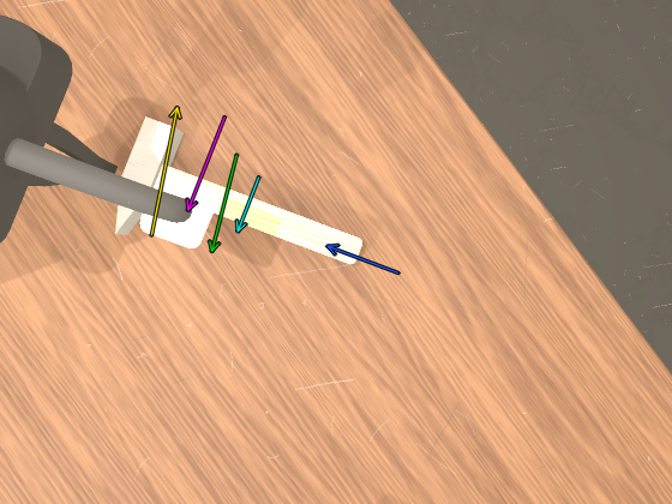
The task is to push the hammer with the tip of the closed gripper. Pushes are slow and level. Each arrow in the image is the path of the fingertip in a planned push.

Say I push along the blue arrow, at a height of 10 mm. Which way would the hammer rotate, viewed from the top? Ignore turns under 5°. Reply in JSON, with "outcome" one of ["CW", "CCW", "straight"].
{"outcome": "straight"}
